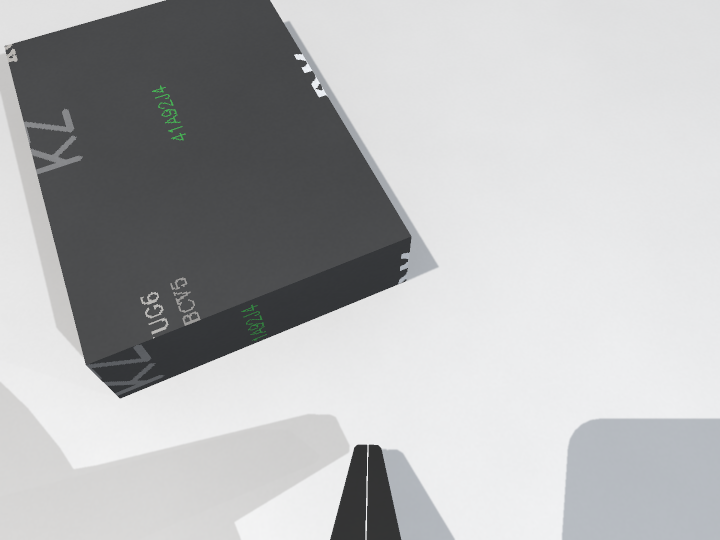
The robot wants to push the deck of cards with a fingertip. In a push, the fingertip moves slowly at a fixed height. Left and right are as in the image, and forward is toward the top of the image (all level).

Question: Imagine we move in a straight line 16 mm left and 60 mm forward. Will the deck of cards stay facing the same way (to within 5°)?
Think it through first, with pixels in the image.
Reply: The push goes from (367, 455) to (295, 192).
In the image, it goes mostly up.
The center of mass is at (196, 158).
The push's line passes right of the center of mass.
Pushing up, right of the center of mass, turns it counterclockwise.
Answer: No
